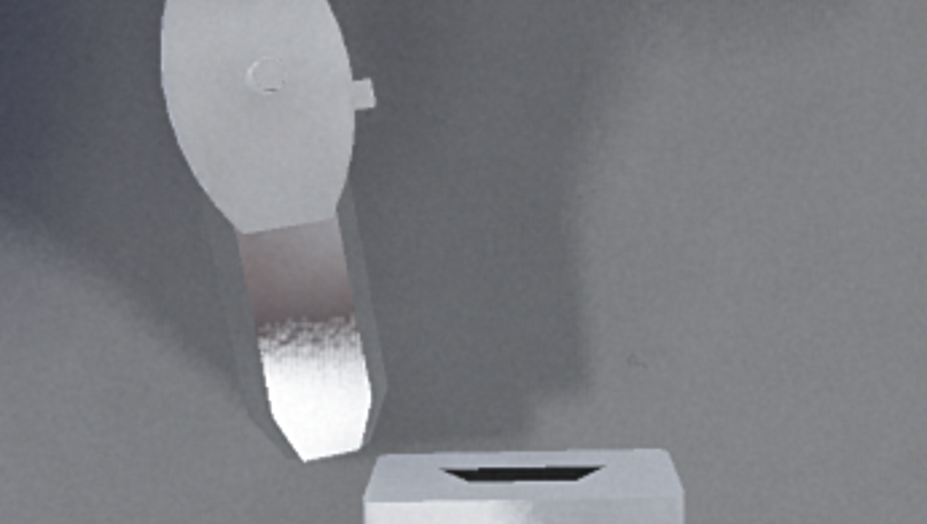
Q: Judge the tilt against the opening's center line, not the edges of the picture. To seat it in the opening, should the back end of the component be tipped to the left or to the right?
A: right

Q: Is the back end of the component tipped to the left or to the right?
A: left

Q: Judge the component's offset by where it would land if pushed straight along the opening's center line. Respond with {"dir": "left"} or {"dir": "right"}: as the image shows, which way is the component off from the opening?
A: {"dir": "left"}

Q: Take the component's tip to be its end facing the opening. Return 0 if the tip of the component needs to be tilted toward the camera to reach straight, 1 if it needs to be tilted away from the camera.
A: 1

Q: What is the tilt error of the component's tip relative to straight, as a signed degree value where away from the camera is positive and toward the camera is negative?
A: -1.7°
